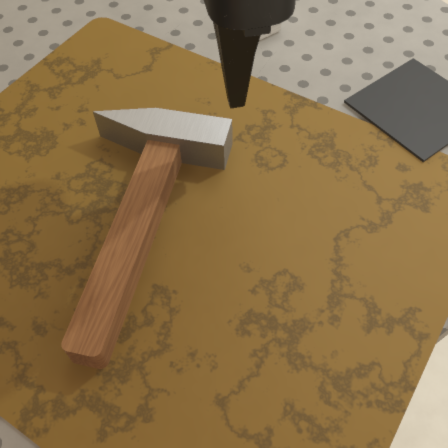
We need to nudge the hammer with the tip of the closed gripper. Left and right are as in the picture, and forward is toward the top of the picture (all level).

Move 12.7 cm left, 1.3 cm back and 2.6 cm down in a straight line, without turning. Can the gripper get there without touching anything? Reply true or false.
true
